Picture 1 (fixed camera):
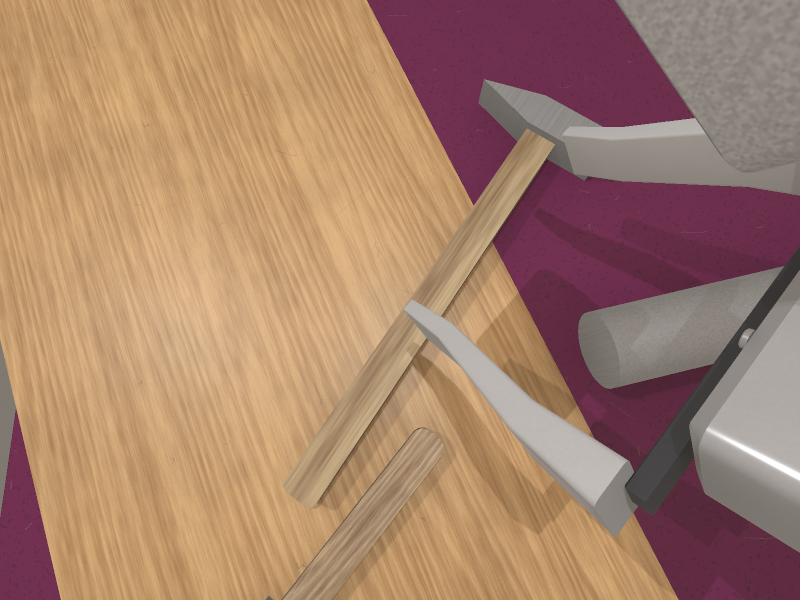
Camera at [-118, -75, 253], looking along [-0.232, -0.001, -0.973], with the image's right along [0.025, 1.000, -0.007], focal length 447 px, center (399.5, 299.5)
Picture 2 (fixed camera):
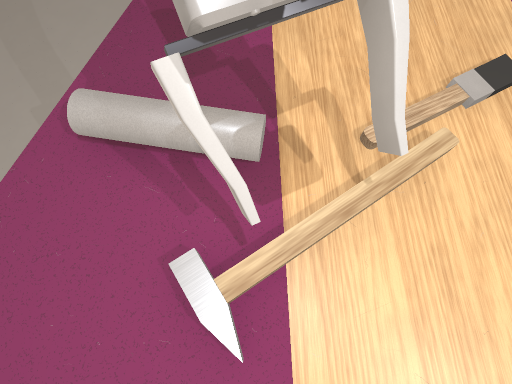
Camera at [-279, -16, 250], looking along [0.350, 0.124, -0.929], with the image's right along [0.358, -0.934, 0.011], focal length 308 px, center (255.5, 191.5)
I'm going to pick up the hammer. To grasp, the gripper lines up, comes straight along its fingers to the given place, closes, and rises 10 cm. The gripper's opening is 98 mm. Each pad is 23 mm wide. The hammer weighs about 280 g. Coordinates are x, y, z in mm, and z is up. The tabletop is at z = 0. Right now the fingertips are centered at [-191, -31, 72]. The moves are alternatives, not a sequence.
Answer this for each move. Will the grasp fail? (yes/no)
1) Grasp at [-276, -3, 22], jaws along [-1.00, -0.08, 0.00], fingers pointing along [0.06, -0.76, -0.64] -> yes
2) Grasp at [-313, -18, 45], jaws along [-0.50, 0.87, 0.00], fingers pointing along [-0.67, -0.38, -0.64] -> yes
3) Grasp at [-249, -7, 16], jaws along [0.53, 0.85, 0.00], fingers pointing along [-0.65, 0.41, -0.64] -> no
